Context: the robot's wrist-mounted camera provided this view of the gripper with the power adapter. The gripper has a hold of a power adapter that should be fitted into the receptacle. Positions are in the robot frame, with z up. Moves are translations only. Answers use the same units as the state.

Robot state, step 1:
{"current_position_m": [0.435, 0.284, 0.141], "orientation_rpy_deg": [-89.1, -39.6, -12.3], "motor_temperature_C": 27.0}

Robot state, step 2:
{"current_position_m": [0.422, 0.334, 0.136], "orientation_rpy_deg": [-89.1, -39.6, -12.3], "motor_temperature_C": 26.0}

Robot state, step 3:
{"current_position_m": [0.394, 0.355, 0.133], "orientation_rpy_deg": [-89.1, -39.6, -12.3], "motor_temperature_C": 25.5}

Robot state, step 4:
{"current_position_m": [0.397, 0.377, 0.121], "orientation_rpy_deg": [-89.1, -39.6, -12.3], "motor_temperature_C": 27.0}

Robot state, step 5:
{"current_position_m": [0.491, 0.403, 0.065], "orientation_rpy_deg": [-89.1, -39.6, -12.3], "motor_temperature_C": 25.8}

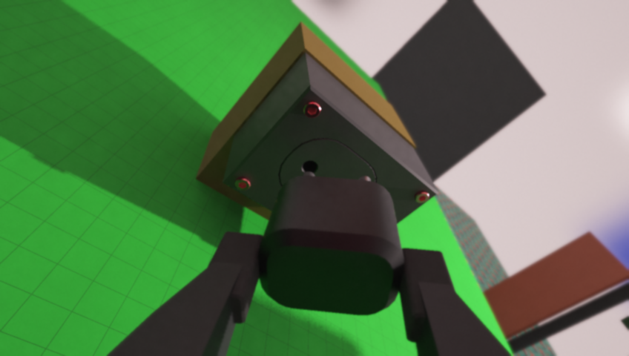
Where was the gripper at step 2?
[0.422, 0.334, 0.136]
